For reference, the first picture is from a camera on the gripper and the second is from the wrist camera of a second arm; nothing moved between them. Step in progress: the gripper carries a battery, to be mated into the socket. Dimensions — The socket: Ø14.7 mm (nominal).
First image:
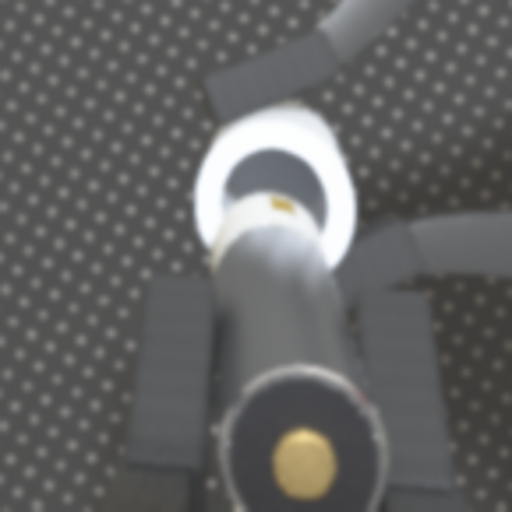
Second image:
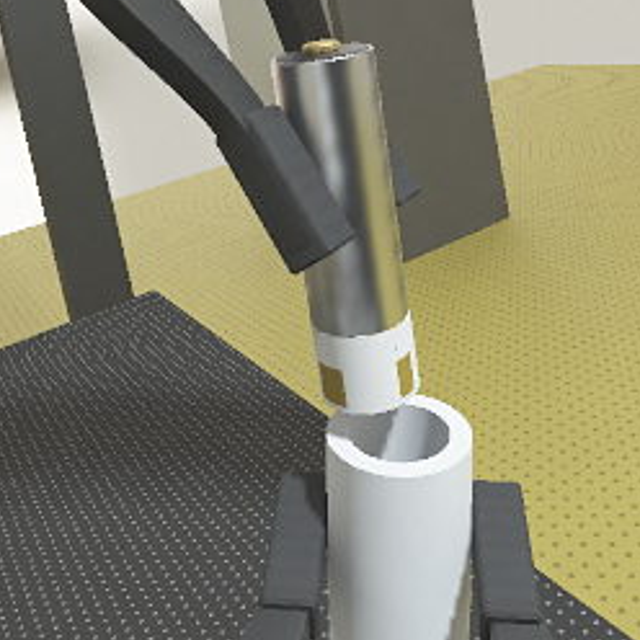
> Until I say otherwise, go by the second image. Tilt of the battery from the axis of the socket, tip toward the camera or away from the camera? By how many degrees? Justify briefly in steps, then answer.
If it were straight, the battery would be seen about 61° from end-on
It's seen about 60° from end-on
Its tail end leans 61 - 60 = 1° toward the camera, so its tip points away from the camera
Final answer: Away, 1°
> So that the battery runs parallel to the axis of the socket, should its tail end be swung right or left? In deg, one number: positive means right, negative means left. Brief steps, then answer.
Tip at (370, 388)
50 mm back along its center line: (321, 51)
If it were straight, that would be at (369, 47)
The difference has a component of 46.9 px left
At about 7.27 px/mm, that's 46.9 / 7.27 = 6.5 mm
Its tail end leans asin(6.5 / 50) = 7° that way, so its tip points right
Final answer: 7
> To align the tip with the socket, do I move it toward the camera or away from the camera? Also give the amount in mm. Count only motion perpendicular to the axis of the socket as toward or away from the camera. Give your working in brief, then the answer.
Tip at (370, 388), socket at (398, 431)
Gap along the axis ≈ 4.8 mm
Pushed straight in, it lands at (370, 419)
Its miss has a component of 10.8 px away from the camera
Scale that way ≈ 3.93 px/mm
Offset = 10.8 / 3.93 = 2.7 mm
Final answer: Toward, 2.7 mm
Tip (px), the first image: (267, 251)
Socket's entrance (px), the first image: (274, 204)
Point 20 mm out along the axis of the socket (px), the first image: (273, 237)
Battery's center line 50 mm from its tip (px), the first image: (303, 459)
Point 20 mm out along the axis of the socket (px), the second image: (398, 297)
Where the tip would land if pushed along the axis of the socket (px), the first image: (268, 243)
